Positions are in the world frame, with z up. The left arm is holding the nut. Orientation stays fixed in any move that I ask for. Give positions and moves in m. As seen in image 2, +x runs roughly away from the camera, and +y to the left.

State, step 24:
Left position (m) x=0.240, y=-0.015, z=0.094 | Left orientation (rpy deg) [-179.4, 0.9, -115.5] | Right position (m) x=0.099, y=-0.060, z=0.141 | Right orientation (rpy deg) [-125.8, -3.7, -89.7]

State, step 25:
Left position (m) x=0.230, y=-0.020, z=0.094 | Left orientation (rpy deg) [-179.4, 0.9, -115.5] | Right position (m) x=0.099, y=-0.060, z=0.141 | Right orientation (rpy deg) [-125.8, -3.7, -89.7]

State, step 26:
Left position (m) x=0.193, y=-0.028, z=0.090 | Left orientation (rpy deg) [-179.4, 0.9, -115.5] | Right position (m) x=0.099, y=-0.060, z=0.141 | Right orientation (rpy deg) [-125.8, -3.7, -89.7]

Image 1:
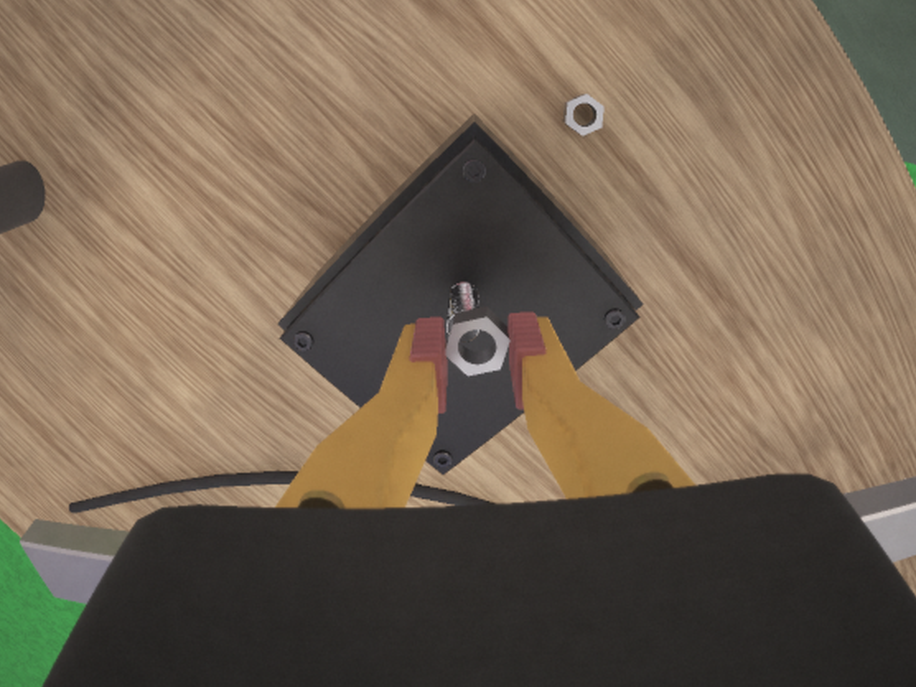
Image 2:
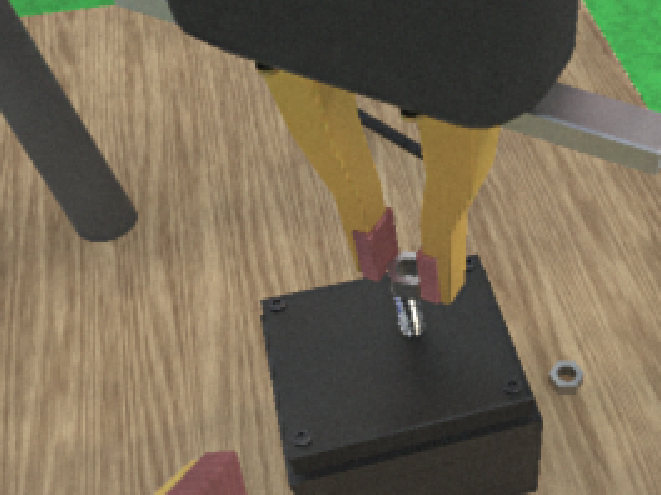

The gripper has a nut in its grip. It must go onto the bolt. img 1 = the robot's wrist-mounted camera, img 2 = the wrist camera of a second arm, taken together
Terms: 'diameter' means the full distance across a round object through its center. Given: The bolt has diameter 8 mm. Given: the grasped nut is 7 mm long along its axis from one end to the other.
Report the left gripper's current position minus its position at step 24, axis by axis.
x=-0.047, y=-0.013, z=-0.004

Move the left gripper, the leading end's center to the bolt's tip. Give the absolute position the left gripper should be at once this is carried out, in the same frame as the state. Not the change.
x=0.195, y=-0.025, z=0.088

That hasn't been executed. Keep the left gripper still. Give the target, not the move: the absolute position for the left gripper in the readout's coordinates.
x=0.193, y=-0.028, z=0.090
